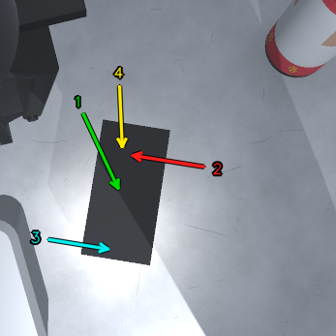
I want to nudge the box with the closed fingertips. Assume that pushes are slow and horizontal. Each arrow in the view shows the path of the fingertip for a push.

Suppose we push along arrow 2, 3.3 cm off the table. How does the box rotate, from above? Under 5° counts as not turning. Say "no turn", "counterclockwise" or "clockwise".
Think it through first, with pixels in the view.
The push goes from (203, 166) to (133, 155).
In the view, it goes mostly left.
The center of mass is at (123, 197).
The push's line passes above the center of mass.
Pushing left, above the center of mass, turns it counterclockwise.
Answer: counterclockwise
